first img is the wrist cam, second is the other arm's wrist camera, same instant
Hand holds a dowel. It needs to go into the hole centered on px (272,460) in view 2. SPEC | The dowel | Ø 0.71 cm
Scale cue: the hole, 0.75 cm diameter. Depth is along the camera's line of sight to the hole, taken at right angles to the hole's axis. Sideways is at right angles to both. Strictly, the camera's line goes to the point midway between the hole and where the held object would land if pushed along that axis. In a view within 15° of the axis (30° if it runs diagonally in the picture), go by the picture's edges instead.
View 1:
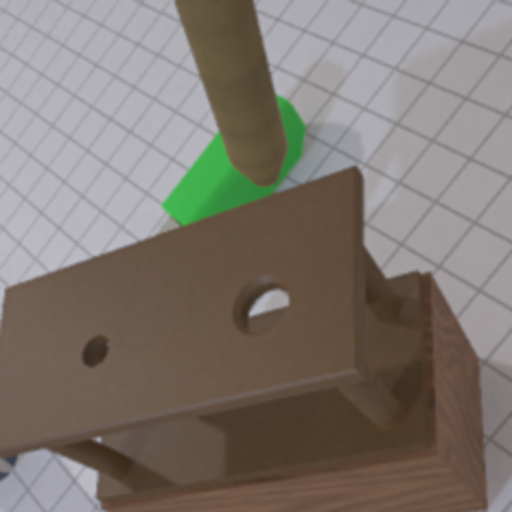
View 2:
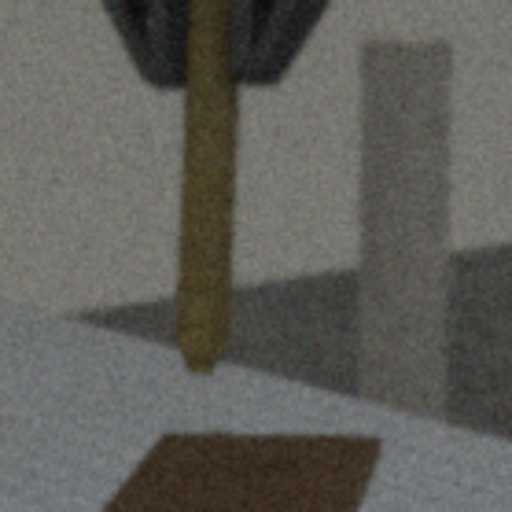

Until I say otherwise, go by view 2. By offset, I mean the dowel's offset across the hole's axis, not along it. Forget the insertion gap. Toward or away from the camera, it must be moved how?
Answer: Toward the camera

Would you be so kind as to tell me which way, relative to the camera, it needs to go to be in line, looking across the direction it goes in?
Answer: Toward the camera

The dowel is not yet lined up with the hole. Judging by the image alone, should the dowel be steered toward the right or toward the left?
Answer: Toward the right

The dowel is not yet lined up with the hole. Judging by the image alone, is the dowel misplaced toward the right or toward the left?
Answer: Toward the left

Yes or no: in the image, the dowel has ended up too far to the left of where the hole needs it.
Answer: Yes

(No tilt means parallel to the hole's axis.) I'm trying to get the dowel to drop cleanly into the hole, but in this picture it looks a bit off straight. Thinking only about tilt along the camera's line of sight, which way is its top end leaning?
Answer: Away from the camera

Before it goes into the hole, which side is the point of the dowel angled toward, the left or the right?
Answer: It's angled toward the left.

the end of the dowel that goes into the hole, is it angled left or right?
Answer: left

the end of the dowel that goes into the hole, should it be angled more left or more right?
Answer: right
